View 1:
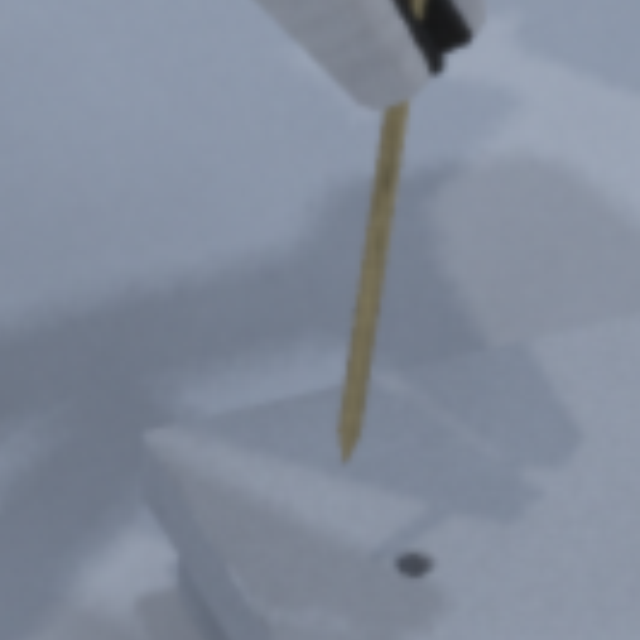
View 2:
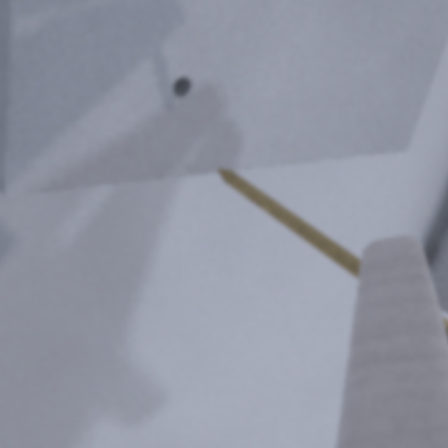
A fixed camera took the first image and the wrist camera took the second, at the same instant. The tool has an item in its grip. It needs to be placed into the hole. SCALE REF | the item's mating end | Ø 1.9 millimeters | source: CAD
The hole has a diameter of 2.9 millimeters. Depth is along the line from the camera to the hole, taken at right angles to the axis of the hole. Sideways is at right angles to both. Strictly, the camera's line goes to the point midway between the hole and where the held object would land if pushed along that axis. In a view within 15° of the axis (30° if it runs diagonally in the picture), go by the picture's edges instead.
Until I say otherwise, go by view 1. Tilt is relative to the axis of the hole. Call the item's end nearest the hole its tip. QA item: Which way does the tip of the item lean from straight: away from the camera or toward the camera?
The tip leans 9° toward the camera.

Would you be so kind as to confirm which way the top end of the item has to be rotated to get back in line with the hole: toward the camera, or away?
Toward

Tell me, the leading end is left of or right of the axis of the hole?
Left

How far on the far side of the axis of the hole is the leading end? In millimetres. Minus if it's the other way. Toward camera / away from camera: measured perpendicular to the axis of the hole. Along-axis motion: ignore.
-2

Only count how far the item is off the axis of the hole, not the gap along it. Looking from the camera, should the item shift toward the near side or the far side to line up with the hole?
Far side

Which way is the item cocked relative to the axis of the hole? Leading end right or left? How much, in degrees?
Left, 5 degrees
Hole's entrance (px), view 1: (413, 562)
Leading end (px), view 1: (344, 462)
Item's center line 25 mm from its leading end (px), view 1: (386, 177)
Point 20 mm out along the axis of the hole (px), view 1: (423, 364)
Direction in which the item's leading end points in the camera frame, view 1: [-0.11, 0.89, 0.44]
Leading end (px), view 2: (218, 169)
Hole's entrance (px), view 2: (183, 87)
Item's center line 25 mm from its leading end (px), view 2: (329, 248)
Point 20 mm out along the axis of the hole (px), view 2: (269, 156)
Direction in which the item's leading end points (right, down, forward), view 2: [-0.55, -0.47, 0.69]
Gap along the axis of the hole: 12 mm
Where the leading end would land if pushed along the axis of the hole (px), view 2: (172, 129)
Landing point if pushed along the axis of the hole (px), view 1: (340, 576)

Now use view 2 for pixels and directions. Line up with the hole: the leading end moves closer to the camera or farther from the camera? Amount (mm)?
Closer, 3 mm
